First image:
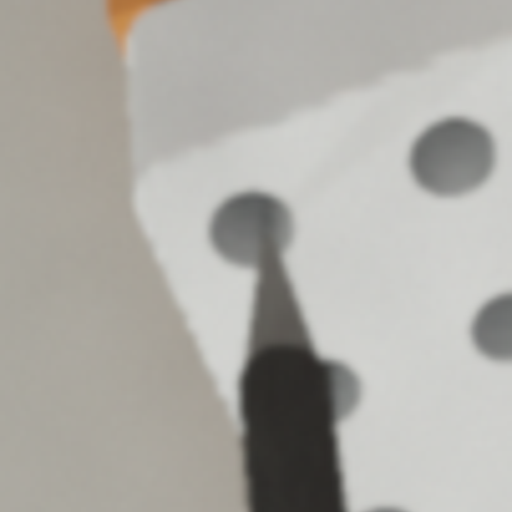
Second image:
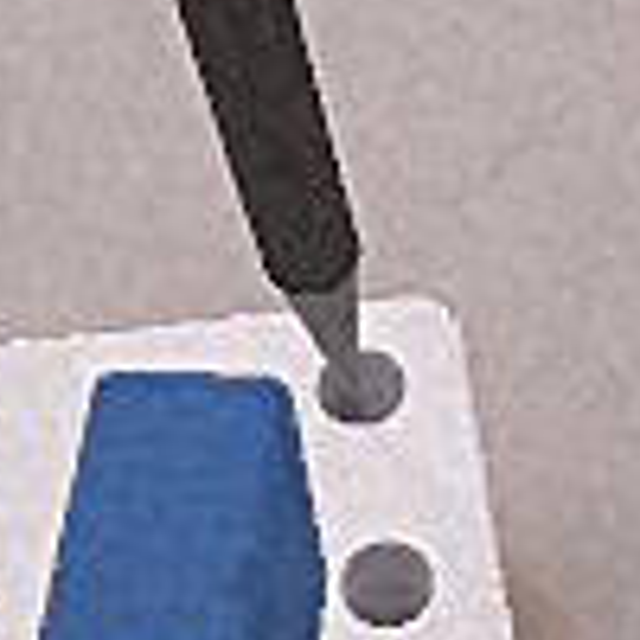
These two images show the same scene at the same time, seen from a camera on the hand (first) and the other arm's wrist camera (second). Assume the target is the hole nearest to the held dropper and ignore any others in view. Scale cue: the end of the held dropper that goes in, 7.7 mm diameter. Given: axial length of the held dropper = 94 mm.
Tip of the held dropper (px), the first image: (268, 240)
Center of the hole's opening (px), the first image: (252, 230)
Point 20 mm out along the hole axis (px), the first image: (266, 337)
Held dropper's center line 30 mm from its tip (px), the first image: (289, 435)
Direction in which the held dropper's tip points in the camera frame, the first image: [-0.07, -0.71, 0.70]
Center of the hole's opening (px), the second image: (360, 386)
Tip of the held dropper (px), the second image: (353, 389)
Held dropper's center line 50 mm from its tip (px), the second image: (249, 49)
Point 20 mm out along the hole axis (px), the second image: (344, 273)
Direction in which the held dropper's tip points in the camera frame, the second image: [0.05, 0.67, 0.74]
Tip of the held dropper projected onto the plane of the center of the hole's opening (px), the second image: (355, 399)
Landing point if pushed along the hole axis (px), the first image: (266, 231)

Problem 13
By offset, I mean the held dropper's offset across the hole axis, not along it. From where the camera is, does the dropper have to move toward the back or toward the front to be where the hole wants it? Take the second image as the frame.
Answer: back

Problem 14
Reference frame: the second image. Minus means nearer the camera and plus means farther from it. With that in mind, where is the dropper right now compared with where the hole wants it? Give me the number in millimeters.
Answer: -1 mm

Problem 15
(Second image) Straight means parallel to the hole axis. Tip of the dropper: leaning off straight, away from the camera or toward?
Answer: Toward

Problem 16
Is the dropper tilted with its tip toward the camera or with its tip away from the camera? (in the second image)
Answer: It's tilted 2° with its tip toward the camera.

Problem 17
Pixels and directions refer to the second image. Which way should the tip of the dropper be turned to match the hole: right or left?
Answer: Left

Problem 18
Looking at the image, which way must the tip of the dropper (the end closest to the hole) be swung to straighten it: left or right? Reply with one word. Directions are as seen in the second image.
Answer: left

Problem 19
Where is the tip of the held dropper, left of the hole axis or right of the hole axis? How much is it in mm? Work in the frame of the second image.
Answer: Left, 1 mm

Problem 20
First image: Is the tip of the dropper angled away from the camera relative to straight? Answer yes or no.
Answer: no

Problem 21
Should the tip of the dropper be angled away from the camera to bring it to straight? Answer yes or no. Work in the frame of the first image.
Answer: yes

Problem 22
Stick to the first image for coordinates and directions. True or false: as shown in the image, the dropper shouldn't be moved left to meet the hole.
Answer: False

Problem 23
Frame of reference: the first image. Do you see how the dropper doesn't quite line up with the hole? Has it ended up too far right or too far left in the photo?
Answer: It's ended up too far right.
